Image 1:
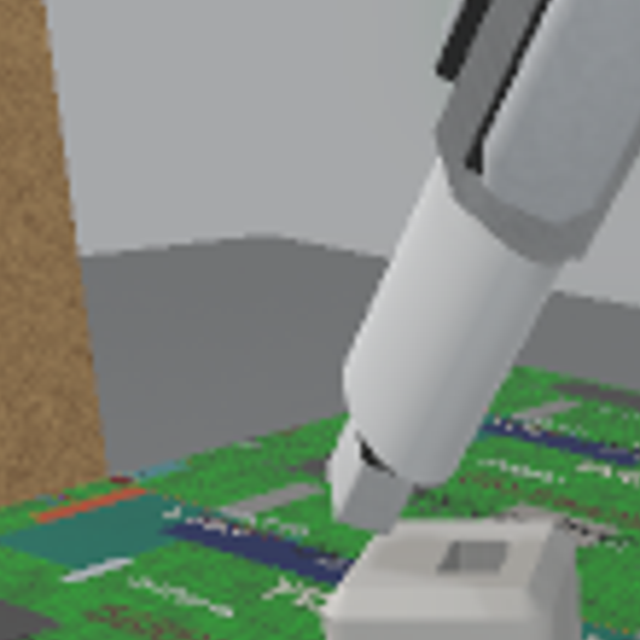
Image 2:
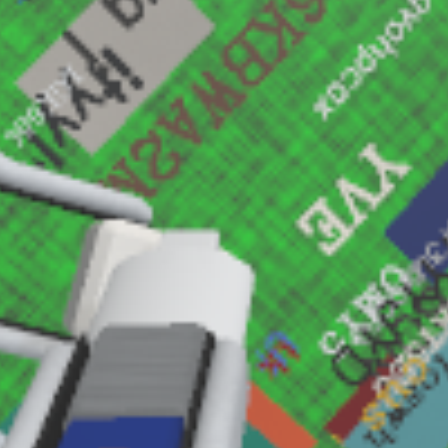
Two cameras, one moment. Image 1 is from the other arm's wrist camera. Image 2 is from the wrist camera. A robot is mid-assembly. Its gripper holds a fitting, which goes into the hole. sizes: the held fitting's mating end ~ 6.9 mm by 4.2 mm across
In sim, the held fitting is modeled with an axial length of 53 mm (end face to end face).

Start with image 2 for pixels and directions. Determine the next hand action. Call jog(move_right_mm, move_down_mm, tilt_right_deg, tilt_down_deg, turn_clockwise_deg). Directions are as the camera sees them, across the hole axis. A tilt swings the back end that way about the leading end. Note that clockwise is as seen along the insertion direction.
jog(-4.8, 7.7, 18, -27, 22)
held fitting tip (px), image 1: (358, 500)
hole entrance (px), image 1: (475, 555)
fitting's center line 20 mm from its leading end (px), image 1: (471, 268)
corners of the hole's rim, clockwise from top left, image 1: (454, 539), (513, 539), (497, 573), (435, 573)
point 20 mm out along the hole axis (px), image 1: (447, 266)
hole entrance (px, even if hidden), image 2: (148, 308)
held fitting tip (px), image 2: (191, 245)
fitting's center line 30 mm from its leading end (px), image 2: (151, 386)
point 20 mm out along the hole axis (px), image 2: (179, 318)
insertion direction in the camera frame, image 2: [-0.34, -0.10, 0.94]
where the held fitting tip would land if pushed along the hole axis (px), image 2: (186, 246)
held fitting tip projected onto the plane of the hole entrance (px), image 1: (363, 543)

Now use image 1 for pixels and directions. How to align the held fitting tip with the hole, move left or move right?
right

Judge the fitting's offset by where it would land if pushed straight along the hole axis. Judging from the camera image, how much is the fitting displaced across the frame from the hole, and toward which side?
7.8 mm toward the left
